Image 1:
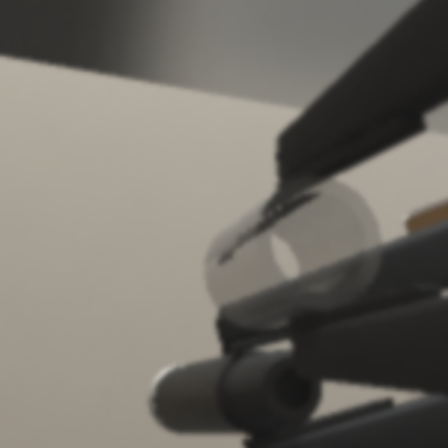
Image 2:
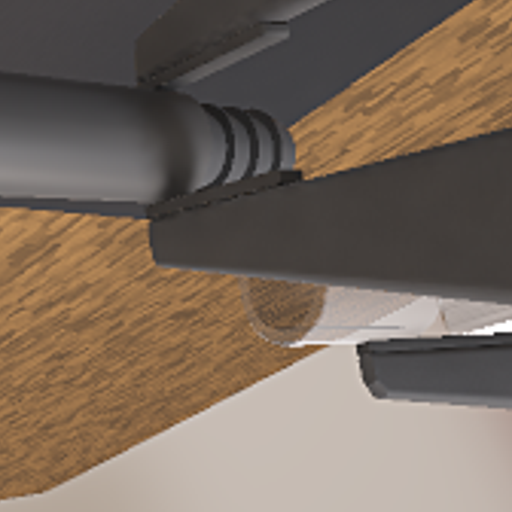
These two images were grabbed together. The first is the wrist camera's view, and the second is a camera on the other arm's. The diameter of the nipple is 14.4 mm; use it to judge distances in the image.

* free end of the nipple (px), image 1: (293, 388)
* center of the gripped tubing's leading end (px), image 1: (258, 273)
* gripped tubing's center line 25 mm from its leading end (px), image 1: (311, 246)
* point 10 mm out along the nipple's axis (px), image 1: (313, 386)
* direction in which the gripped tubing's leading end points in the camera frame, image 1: [-0.27, 0.08, 0.96]
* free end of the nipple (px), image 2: (269, 155)
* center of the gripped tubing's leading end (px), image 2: (280, 284)
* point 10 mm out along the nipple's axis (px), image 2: (312, 159)
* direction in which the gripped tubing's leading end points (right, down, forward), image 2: [-0.84, -0.04, -0.54]
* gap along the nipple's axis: 2.8 mm
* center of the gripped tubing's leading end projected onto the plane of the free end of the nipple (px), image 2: (268, 284)
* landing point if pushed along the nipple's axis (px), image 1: (253, 275)
